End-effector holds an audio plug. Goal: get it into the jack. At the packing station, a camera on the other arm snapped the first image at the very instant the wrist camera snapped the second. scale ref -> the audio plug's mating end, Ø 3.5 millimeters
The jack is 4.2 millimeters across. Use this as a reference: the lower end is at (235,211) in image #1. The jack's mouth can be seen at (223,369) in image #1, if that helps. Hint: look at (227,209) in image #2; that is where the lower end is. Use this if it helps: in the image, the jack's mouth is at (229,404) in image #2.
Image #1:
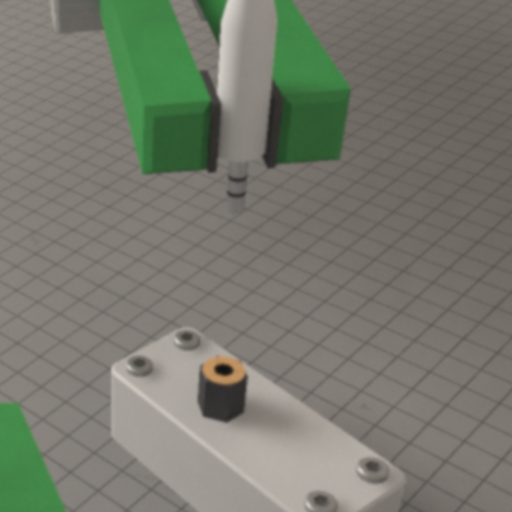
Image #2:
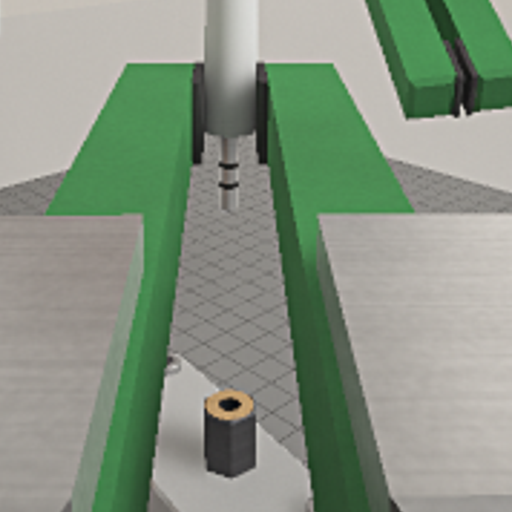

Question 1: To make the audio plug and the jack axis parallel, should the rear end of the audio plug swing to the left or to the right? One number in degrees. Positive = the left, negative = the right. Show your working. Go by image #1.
Lower end at (235,211)
30 mm back along its center line: (245,69)
If it were straight, that would be at (247,66)
The difference has a component of 1.9 px to the left
At about 5.98 px/mm, that's 1.9 / 5.98 = 0.3 mm
Its rear end leans asin(0.3 / 30) = 1° that way, so its lower end points to the right
So: -1

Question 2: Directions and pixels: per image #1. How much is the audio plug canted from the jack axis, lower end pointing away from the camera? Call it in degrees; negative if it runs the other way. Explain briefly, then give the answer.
If it were straight, the audio plug would be seen about 57° from end-on
It's seen about 55° from end-on
Its rear end leans 57 - 55 = 2° nearer to the camera, so its lower end points further from the camera
So: 2

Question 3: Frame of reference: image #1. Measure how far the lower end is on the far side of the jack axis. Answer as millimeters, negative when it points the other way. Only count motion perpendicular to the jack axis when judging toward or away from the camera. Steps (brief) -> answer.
Image #1: lower end at (235,211), jack at (223,369)
Image #2: lower end at (227,209), jack at (229,404)
Let g be the gap along the axis, d the offset away from image #1's camera, and s the offset to the right in image #1
s ≈ -0.6 mm
In image #1 it looks 30.7 mm out along the axis: 0.75 g + 0.66 d = 30.7
In image #2 it looks 30.3 mm out along the axis: 0.84 g - 0.53 d + 0.13 s = 30.3
Solving: g = 38.2 mm, d = 3.2 mm
So: 3.2
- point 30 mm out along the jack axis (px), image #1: (234,254)
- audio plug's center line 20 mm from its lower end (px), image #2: (229,96)
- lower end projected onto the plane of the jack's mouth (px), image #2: (228,415)
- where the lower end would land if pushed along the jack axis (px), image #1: (221,360)

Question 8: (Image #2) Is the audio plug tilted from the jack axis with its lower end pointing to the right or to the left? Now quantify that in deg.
1 degree left

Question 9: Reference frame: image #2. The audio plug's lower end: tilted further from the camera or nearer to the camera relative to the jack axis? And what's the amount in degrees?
2 degrees nearer

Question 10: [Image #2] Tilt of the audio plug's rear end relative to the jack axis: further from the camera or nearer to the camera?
further
